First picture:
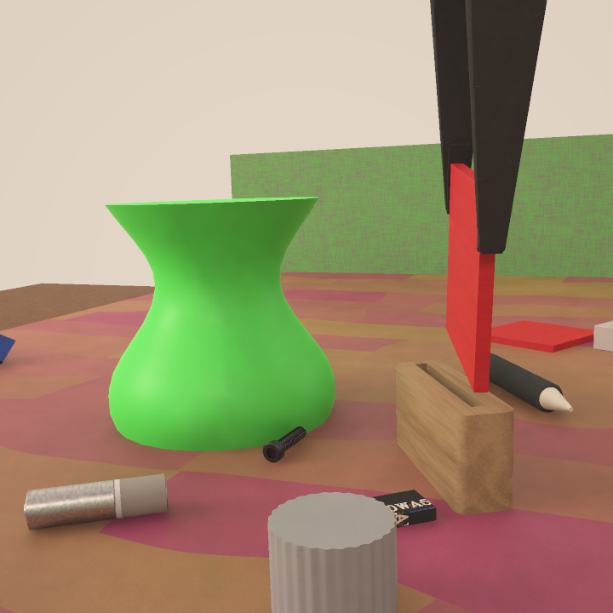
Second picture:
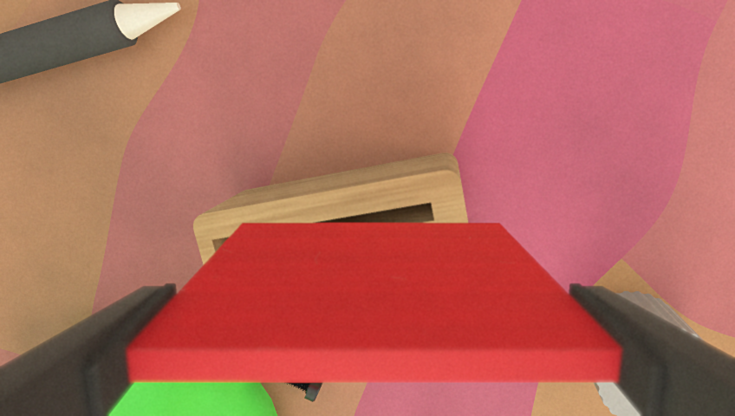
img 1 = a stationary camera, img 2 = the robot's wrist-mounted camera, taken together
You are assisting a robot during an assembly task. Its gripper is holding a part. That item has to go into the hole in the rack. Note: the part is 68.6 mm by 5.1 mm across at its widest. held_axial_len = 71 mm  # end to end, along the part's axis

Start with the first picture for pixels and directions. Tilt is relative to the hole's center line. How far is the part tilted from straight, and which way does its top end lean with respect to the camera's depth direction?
8 degrees, top end toward the camera
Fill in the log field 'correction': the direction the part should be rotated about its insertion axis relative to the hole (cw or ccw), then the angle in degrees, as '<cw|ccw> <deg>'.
ccw 12
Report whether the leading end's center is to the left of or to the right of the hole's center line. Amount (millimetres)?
7.2 mm right
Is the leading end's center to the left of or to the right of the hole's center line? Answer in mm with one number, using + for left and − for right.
-7.2
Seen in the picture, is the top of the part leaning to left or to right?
right
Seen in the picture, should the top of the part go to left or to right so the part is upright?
left
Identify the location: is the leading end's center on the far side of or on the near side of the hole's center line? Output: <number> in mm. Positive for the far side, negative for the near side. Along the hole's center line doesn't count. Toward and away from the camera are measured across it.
-16.8
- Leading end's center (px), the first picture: [464, 356]
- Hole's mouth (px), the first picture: [446, 382]
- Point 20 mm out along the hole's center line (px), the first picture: [446, 335]
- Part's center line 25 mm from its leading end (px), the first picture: [467, 295]
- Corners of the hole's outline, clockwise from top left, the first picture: [414, 364], [426, 363], [485, 405], [471, 406]
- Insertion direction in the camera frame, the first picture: [0.03, 0.99, 0.16]
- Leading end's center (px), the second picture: [370, 231]
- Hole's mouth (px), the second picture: [319, 230]
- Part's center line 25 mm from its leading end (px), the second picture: [371, 261]
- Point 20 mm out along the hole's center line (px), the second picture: [302, 250]
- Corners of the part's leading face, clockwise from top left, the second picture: [242, 222], [499, 222], [498, 240], [243, 240]
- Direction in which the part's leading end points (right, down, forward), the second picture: [0.00, -0.22, 0.98]
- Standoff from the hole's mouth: 15.1 mm
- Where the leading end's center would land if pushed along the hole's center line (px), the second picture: [377, 217]
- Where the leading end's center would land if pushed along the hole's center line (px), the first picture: [464, 394]
